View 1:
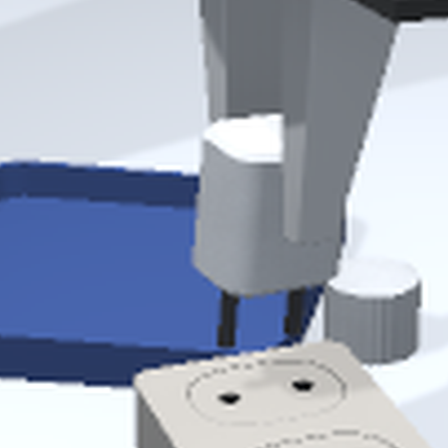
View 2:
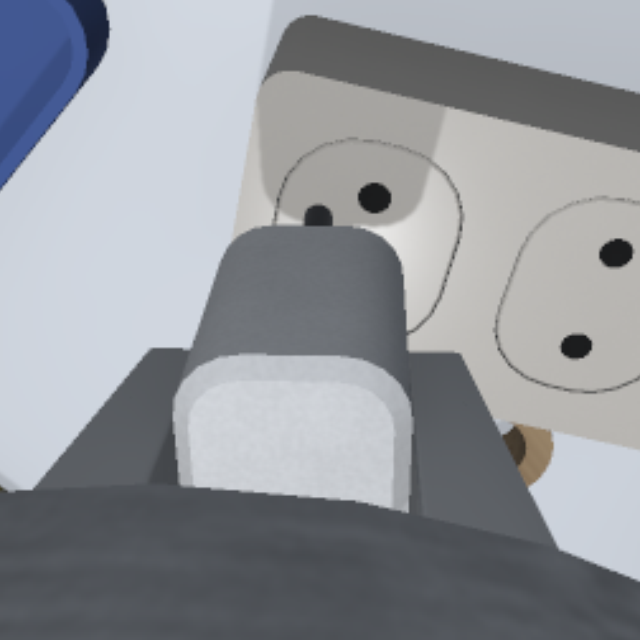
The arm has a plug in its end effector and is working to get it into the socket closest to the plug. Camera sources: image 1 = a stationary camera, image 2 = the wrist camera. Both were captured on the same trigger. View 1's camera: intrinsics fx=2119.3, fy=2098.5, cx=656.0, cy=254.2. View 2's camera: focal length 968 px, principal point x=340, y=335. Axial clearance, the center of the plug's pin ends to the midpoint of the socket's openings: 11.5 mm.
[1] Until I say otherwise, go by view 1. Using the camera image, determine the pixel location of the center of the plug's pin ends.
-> x=259, y=340
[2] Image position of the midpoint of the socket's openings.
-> x=266, y=392
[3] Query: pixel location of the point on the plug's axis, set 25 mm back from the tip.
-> x=268, y=249
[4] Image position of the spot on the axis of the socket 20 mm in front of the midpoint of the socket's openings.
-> x=266, y=320
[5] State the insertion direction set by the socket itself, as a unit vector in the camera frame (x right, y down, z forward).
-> [-0.07, 0.91, 0.41]
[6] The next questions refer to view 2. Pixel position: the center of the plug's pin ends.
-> x=319, y=273
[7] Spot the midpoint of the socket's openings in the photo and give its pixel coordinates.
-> x=361, y=248
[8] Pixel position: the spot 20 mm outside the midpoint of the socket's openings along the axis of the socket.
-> x=354, y=311
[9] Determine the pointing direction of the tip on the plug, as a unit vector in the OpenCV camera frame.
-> [0.03, -0.48, 0.88]
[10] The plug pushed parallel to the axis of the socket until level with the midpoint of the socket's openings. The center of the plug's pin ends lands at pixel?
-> x=325, y=239
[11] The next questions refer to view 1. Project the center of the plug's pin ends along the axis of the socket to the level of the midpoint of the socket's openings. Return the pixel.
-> x=259, y=380
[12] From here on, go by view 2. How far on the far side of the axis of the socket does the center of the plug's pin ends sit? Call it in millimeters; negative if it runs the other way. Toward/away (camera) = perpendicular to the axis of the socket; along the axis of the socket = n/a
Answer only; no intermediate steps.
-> -0.7
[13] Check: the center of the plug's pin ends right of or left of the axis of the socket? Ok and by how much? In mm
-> 6.2 mm left
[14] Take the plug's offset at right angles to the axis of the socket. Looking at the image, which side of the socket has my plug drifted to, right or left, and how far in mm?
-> Left, 6.2 mm
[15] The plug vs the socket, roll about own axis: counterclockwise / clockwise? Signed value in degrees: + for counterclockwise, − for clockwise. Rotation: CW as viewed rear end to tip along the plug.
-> 12.5
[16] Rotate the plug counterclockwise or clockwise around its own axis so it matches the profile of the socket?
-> clockwise
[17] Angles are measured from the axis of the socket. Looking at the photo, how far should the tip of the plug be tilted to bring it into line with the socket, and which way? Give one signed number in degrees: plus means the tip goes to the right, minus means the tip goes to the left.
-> 1.9°
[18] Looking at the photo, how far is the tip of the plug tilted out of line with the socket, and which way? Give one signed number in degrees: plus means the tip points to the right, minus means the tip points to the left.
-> -1.9°
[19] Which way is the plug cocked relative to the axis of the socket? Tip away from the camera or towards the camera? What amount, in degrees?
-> 5.0 deg away
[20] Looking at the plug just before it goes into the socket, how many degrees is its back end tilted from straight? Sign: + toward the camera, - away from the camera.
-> +5.0°
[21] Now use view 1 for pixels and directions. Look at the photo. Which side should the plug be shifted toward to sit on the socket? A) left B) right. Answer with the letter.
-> B
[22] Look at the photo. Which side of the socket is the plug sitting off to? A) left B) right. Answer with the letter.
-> A
